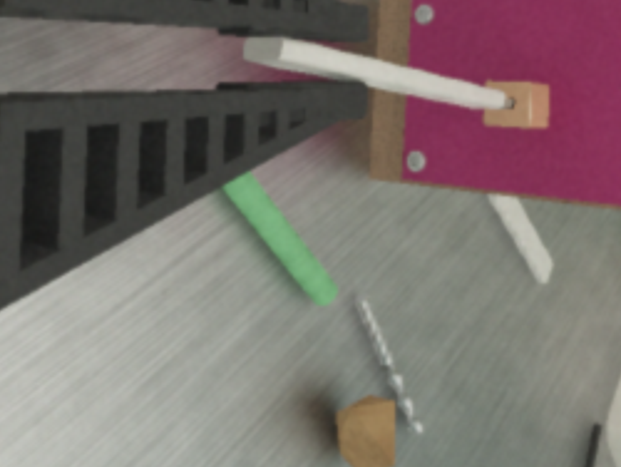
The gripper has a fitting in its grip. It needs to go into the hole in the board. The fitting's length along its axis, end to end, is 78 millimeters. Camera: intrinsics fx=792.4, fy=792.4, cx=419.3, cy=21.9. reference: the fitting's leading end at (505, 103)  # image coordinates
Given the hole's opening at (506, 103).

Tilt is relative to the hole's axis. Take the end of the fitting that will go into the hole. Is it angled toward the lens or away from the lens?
Toward the lens
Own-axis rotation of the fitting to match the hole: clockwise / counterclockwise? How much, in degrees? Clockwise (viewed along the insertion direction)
Can't tell exactly from this view: somewhere between 13° clockwise and 24° counterclockwise. I'd look again from closer, or from another side.
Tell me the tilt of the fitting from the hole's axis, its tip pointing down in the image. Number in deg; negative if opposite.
+5
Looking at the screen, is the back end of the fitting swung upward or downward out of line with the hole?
upward
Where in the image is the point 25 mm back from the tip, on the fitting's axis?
(445, 90)
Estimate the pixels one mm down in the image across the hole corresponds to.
4.2
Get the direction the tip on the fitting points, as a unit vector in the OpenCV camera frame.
[0.60, 0.20, 0.77]
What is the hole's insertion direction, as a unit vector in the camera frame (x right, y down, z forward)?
[0.56, 0.12, 0.82]
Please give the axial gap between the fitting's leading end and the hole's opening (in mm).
0.4
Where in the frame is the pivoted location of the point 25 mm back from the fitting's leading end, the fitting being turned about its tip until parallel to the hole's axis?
(451, 100)
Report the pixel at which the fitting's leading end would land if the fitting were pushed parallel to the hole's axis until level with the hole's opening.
(506, 103)
